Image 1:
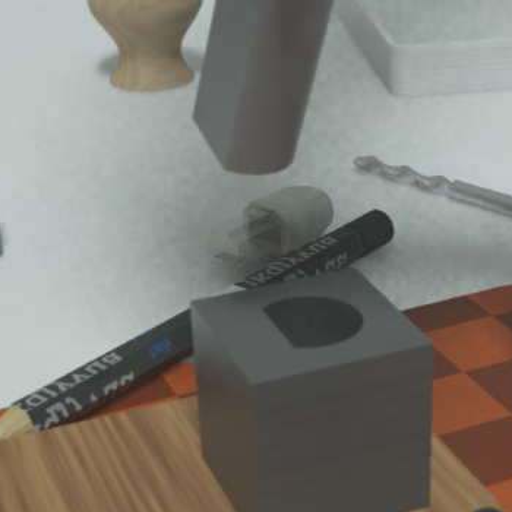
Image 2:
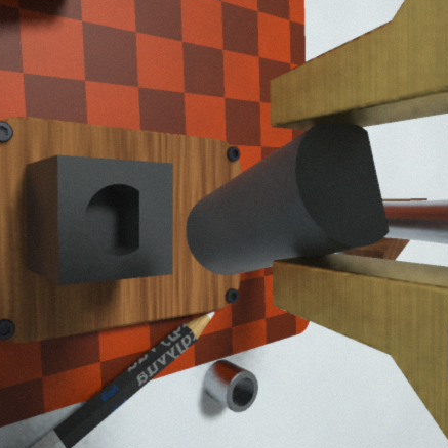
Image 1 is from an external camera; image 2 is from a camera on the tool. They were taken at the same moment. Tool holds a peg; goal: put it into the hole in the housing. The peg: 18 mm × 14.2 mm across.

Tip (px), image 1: [238, 143]
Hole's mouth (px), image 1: [307, 321]
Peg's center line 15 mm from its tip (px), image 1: [257, 56]
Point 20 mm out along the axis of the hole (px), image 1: [304, 211]
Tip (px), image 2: [225, 233]
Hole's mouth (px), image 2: [120, 219]
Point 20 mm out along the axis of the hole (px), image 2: [156, 222]
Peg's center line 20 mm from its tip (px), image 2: [275, 212]
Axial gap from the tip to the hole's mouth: 32.6 mm
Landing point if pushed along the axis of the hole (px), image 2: [154, 226]
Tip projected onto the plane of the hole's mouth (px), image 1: [248, 328]
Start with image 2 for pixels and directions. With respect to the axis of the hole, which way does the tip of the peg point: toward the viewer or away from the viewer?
Away
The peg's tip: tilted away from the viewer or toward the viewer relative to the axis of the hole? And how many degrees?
11.5° away
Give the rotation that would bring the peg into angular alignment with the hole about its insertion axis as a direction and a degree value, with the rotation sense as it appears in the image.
clockwise 2.0 deg
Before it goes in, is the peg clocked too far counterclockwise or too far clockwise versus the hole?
counterclockwise
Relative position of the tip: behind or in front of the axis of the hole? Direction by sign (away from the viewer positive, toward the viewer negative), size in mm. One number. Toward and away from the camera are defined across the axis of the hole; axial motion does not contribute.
10.1
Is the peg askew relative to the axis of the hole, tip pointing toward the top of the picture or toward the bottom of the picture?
Down
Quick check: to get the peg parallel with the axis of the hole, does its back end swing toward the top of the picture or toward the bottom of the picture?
Down
